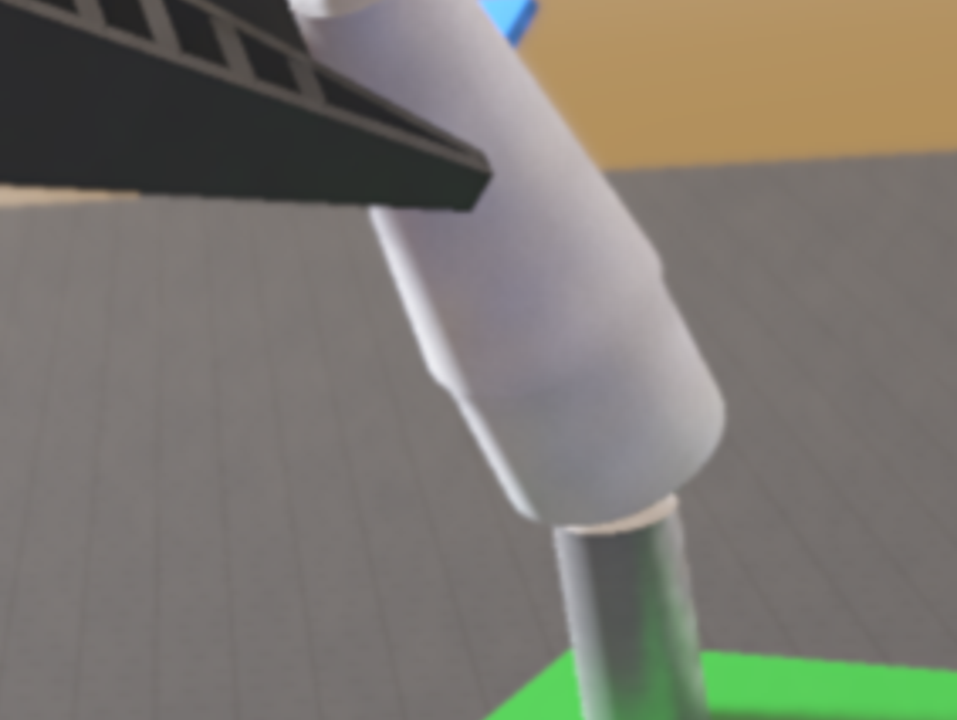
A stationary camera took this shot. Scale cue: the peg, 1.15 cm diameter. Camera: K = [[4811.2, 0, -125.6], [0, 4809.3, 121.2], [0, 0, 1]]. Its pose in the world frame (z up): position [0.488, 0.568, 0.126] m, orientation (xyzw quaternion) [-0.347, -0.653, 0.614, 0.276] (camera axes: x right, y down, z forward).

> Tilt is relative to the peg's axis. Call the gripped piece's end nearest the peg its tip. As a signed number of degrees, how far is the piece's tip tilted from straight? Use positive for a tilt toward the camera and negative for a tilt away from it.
-18°
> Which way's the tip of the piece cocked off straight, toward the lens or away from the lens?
Away
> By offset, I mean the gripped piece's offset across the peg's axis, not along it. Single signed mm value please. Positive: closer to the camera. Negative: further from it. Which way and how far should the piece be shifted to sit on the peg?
-3.5
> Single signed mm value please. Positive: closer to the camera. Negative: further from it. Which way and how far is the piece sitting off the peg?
3.5
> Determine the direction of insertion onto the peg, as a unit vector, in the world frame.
[-0.20, 0.00, -0.98]
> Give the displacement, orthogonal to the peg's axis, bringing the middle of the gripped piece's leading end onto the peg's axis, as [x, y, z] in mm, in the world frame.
[-2.5, -2.7, 0.5]
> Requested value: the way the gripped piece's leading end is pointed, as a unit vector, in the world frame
[-0.56, 0.08, -0.82]
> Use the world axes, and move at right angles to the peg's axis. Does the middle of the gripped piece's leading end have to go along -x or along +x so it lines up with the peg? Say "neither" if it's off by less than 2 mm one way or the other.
-x
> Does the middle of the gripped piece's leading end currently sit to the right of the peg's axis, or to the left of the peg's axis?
Right
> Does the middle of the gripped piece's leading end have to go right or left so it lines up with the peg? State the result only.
Left
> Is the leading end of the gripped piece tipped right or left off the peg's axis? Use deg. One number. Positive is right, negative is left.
15
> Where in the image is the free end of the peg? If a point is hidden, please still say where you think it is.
(614, 509)
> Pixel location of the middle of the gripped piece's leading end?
(616, 448)
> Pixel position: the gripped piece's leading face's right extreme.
(724, 408)
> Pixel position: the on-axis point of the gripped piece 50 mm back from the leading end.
(393, 29)
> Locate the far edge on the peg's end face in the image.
(611, 488)
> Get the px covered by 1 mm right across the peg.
11.0
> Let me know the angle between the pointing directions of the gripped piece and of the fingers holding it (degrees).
37 degrees
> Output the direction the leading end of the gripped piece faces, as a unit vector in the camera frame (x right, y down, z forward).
[0.46, 0.75, 0.47]
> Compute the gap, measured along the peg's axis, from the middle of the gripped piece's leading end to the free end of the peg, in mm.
7.1 mm
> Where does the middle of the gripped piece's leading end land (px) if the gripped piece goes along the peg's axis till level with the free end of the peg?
(628, 521)
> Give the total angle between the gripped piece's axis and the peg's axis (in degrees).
23 degrees
